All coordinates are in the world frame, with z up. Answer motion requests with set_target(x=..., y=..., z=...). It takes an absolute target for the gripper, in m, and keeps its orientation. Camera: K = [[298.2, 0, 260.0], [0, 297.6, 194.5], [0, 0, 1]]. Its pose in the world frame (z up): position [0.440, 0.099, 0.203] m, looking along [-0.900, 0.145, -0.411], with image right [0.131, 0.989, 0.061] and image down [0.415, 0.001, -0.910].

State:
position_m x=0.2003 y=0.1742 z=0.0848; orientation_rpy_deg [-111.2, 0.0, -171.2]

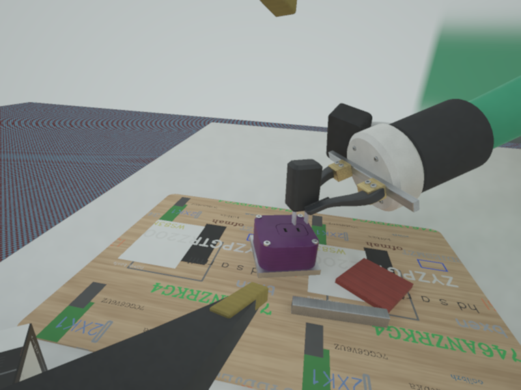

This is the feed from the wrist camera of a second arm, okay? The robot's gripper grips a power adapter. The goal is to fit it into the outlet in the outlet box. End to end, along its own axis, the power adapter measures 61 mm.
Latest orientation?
[-111.2, 0.0, -171.2]

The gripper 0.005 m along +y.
set_target(x=0.2003, y=0.1792, z=0.0848)
